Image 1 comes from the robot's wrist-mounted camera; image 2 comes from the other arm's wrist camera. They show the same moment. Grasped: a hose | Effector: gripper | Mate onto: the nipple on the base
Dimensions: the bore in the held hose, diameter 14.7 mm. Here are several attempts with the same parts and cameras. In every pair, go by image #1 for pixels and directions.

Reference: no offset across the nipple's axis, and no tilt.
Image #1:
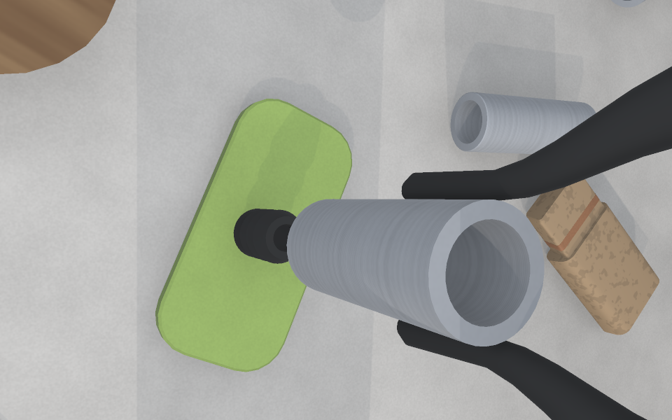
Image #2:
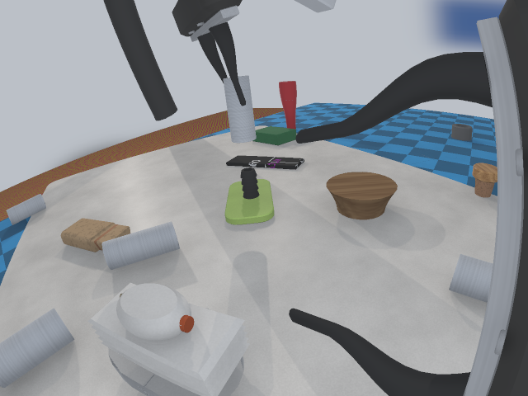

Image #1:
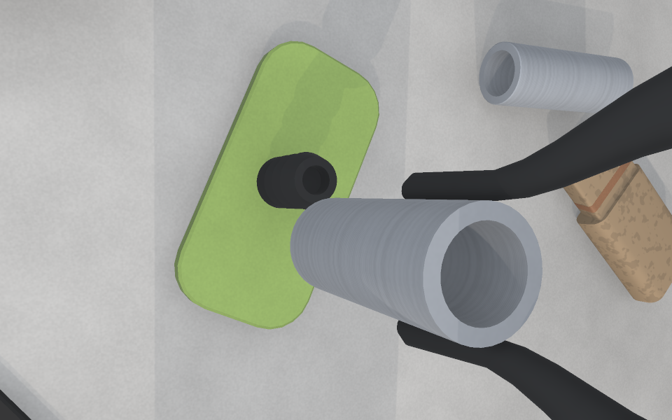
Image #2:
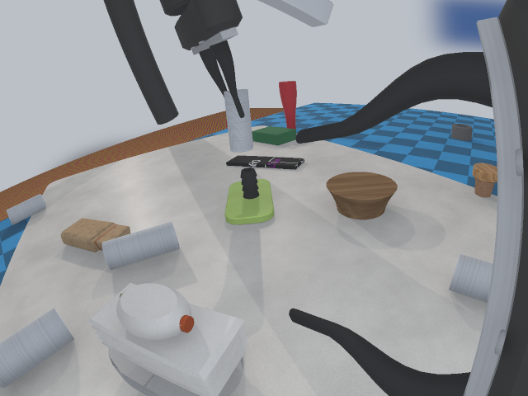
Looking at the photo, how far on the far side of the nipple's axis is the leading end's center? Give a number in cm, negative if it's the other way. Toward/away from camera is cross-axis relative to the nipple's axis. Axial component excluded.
-0.2
